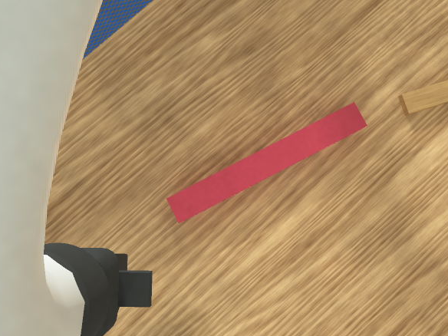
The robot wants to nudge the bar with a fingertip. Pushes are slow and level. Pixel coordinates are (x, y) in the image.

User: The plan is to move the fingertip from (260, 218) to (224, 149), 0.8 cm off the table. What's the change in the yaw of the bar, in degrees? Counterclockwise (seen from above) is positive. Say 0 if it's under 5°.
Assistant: -29
